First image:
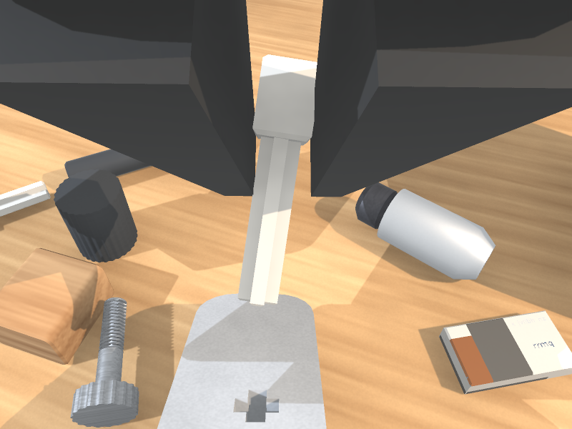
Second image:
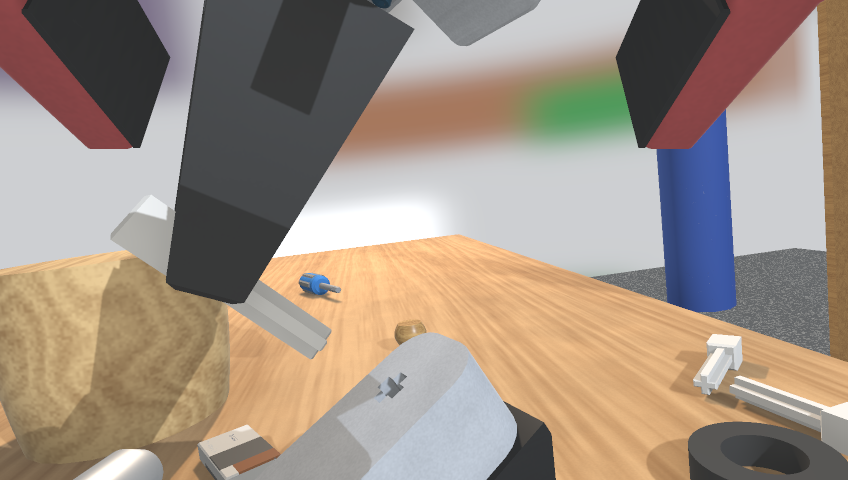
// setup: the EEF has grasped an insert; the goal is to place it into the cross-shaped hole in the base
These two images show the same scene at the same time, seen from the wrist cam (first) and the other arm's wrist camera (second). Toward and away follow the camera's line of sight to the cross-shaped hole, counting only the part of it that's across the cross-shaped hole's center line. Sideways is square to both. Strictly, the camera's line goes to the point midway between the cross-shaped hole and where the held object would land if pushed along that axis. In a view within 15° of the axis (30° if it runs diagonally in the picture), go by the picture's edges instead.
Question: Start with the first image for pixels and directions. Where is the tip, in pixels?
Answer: [257, 301]
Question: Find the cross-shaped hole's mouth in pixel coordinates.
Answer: [256, 405]
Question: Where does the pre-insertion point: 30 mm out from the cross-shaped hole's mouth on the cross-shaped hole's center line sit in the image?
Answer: [255, 287]
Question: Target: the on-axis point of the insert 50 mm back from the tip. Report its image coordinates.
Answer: [290, 79]
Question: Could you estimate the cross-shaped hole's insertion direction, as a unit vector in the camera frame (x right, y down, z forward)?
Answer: [-0.01, 0.95, 0.32]
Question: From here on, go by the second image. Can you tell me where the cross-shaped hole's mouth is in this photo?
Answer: [390, 387]
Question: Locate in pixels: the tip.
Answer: [321, 344]
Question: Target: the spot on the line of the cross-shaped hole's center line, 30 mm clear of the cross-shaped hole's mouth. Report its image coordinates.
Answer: [326, 304]
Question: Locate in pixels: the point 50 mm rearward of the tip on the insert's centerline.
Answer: [144, 225]
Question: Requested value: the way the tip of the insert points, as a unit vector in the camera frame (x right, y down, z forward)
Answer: [0.76, 0.60, 0.26]
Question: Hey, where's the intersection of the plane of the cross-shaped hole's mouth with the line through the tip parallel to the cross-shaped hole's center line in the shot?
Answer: [370, 406]
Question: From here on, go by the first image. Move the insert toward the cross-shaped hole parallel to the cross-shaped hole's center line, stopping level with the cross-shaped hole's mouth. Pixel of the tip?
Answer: [258, 383]
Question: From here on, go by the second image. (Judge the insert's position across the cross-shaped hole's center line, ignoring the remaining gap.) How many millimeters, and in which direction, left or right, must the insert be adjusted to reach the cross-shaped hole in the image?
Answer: 7.2 mm, right
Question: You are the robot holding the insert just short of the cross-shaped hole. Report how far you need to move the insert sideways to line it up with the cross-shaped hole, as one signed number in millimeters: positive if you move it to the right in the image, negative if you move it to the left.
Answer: +7.2 mm
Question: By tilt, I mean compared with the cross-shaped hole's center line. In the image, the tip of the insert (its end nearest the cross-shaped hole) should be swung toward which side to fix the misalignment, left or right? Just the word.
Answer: left
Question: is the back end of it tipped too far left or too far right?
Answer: left
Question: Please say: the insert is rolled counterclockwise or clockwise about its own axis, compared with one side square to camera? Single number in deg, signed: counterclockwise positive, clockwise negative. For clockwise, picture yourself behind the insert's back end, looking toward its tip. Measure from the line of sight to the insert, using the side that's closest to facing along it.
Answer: 0
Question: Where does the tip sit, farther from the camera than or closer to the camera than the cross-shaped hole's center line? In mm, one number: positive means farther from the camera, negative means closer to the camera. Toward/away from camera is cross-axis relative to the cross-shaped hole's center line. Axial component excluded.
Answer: -0.8
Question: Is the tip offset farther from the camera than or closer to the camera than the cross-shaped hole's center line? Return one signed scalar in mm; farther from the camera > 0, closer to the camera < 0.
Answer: -0.8
